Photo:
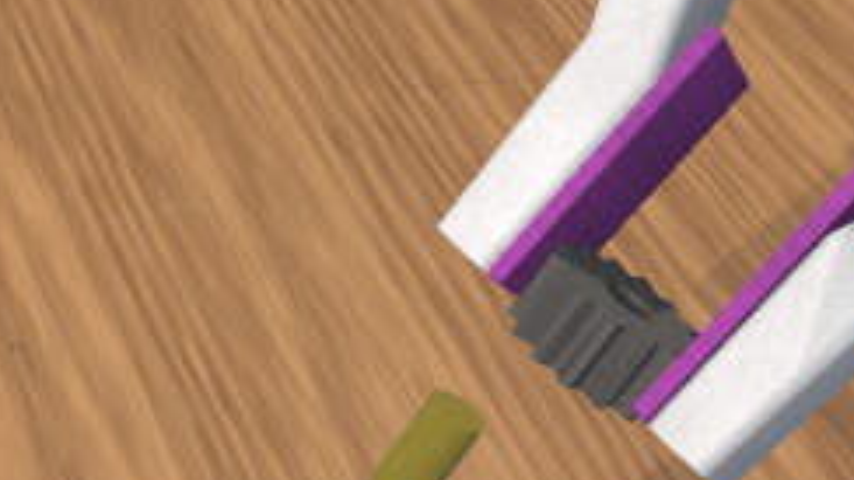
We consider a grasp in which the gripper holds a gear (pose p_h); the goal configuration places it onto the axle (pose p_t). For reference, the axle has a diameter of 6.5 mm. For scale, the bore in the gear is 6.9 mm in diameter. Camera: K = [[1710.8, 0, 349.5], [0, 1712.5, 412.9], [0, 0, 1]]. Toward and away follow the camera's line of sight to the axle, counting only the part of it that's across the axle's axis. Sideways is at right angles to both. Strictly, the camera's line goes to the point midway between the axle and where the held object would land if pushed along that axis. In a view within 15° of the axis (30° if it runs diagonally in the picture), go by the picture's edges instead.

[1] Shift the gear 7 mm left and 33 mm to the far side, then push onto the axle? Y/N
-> No. That move goes the wrong way. Move the gear 7 mm left and 33 mm to the near side. Then guide it straight on.
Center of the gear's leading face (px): (583, 361)
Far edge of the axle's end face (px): (466, 401)
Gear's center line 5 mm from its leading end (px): (608, 329)
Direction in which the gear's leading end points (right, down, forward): [-0.52, 0.73, 0.43]
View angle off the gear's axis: 70°
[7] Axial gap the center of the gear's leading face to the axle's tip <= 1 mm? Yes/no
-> Yes
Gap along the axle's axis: 0 mm
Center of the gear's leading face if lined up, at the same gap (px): (460, 407)
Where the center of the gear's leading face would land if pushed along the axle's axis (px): (580, 364)
